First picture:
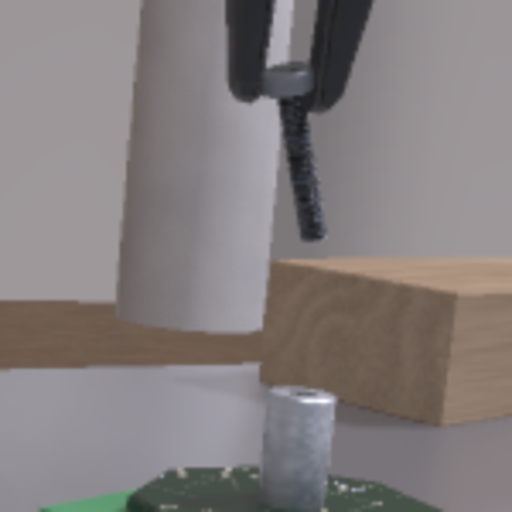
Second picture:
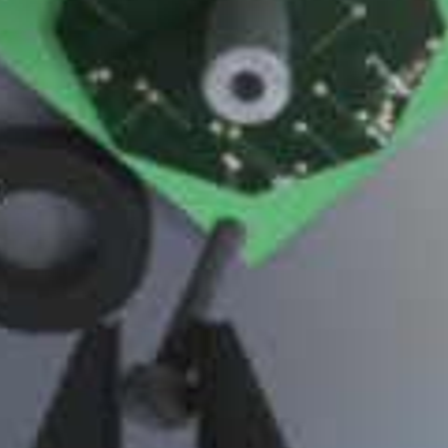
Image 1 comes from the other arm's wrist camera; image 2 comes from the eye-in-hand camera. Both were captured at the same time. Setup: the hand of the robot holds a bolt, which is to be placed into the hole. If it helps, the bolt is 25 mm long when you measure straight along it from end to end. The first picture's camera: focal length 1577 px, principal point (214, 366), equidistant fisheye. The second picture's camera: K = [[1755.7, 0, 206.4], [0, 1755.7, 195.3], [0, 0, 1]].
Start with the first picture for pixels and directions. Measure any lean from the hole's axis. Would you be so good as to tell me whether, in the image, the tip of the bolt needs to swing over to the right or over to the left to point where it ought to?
It needs to swing 14° over to the left.
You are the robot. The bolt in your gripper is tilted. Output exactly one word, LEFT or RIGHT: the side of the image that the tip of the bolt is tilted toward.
RIGHT
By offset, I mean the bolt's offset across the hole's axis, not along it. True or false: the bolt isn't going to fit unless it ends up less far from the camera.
False
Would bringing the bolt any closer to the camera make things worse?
Yes
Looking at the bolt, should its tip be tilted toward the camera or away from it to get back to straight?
toward
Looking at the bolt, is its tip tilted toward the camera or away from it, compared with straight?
away
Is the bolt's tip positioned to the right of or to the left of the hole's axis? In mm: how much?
left, 1 mm
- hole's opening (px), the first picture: (302, 393)
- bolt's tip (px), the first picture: (314, 237)
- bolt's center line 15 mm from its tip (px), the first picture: (297, 136)
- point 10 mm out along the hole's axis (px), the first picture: (309, 325)
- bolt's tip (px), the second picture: (231, 228)
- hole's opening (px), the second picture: (246, 87)
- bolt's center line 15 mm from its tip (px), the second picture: (185, 334)
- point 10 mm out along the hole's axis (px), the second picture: (246, 130)
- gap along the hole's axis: 23 mm
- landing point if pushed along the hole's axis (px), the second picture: (234, 120)
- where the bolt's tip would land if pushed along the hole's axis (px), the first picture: (297, 398)
